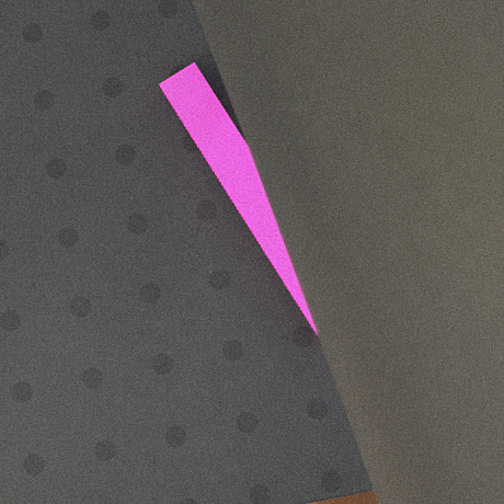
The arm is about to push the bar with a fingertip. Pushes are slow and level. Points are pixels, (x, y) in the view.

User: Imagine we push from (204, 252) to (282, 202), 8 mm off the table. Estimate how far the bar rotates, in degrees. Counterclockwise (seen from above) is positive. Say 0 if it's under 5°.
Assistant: 18
